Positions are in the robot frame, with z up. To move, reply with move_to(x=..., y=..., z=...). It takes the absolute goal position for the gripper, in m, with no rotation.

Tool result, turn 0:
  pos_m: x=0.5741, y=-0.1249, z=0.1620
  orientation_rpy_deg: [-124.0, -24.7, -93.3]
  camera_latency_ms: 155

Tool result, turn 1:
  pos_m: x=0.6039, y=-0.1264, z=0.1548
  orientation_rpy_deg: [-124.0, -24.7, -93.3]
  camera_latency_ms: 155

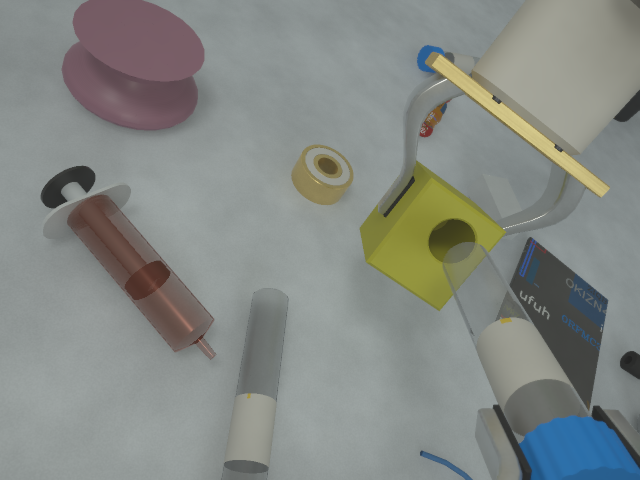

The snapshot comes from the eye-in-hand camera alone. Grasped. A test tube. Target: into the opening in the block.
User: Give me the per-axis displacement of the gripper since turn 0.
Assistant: x=0.0298, y=-0.0015, z=-0.0072

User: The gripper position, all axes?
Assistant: x=0.6039, y=-0.1264, z=0.1548
